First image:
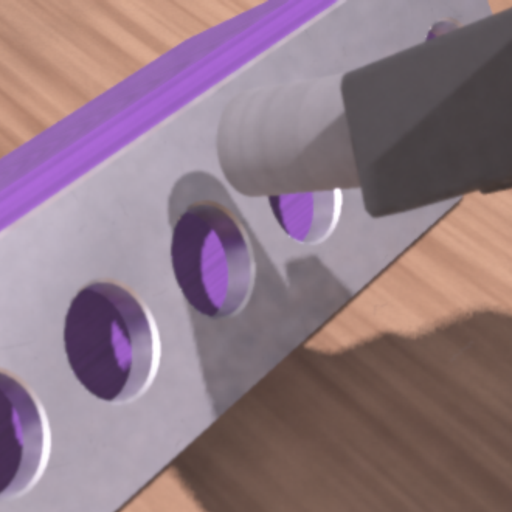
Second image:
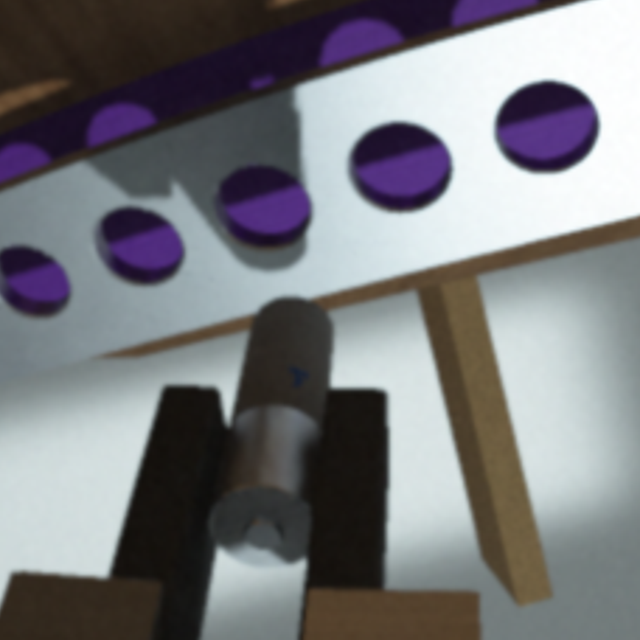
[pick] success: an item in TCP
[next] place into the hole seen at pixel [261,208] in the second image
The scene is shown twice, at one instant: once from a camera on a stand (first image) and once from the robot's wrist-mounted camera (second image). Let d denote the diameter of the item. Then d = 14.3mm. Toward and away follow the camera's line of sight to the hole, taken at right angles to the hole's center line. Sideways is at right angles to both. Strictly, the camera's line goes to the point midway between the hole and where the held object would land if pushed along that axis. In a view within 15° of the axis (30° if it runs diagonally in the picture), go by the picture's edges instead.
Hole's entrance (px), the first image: [214, 260]
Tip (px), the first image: [251, 144]
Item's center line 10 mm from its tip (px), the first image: [305, 137]
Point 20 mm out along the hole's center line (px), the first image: [314, 230]
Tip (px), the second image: [292, 332]
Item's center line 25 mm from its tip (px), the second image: [279, 416]
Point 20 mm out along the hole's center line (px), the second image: [243, 275]
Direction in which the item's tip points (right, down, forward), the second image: [-0.04, -0.49, 0.87]
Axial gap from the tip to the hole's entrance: 18 mm
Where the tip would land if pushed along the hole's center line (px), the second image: [303, 271]
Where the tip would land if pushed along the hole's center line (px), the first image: [164, 176]
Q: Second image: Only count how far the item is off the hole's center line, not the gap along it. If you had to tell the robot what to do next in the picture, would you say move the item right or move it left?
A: I'd say move it left.
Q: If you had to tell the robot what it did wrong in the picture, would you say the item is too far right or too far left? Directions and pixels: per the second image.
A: I'd say it's too far right.
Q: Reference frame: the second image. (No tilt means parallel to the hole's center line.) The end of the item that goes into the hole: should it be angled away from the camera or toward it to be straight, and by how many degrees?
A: Toward the camera, 10°
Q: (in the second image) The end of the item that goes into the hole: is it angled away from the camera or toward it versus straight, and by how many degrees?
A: Away from the camera, 10°
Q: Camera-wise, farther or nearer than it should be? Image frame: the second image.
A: Farther
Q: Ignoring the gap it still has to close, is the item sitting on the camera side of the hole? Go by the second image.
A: No
